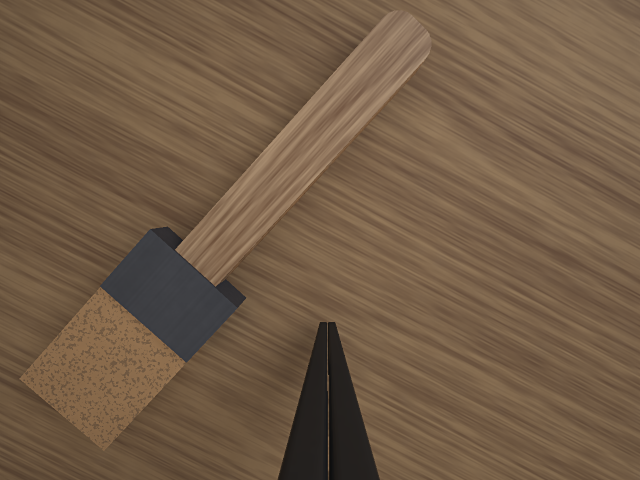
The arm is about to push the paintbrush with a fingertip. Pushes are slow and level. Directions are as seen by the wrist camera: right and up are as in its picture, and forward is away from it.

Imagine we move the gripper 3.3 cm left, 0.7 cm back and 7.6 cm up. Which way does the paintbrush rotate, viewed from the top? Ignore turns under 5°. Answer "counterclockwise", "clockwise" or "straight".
counterclockwise

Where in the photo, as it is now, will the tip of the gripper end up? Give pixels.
(228, 114)
